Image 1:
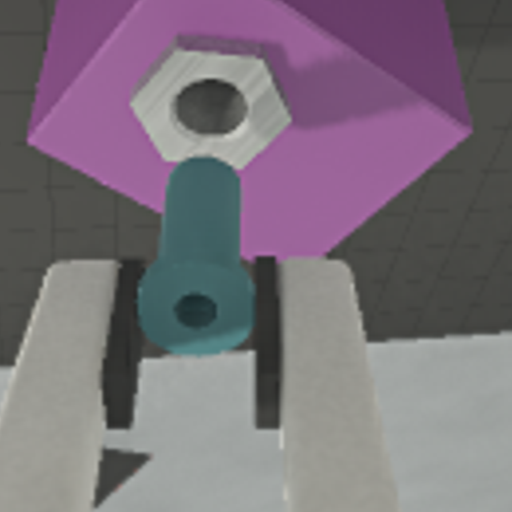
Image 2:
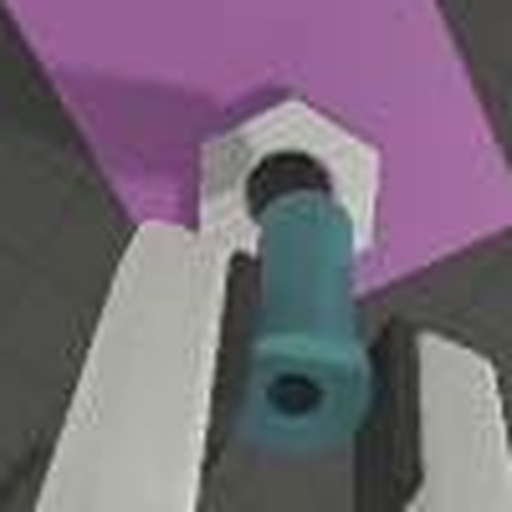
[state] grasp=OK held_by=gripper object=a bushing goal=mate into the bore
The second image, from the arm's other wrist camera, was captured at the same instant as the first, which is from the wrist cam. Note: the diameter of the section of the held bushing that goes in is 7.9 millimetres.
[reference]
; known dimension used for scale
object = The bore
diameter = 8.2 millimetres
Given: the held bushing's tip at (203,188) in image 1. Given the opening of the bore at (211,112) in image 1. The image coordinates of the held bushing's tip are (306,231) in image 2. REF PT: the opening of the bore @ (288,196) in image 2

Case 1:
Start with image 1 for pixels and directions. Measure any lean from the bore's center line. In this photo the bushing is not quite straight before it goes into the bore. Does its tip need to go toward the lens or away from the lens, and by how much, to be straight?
Toward the lens, 12°

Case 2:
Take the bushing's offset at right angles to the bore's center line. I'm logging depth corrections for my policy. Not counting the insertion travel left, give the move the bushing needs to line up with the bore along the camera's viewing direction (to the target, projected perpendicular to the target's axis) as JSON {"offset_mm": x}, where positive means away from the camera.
{"offset_mm": -1.3}

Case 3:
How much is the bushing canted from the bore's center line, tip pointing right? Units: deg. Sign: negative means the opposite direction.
1

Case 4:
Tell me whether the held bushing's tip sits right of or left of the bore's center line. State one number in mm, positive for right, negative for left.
-0.4
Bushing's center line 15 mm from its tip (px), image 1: (198,270)
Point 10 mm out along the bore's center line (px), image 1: (208,172)
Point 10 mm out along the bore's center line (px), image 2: (293,237)
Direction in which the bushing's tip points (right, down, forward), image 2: [0.02, -0.58, 0.81]
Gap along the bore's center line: 11.1 mm
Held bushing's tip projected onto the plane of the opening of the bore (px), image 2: (299,186)
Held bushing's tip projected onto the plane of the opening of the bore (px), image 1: (206,121)

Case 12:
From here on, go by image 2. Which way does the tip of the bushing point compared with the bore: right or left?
Right

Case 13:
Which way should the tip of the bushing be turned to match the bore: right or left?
Left
